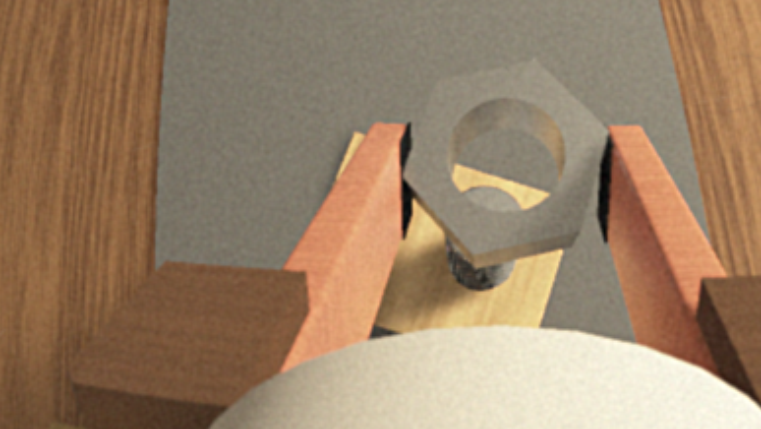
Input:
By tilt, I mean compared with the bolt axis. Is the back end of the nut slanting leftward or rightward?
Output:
It slants leftward.

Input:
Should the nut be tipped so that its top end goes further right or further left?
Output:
right

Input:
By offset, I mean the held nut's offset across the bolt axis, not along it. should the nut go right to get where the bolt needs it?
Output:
no

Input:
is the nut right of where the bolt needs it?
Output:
yes

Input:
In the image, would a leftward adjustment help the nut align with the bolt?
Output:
Yes

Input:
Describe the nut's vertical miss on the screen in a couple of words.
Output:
Too far up
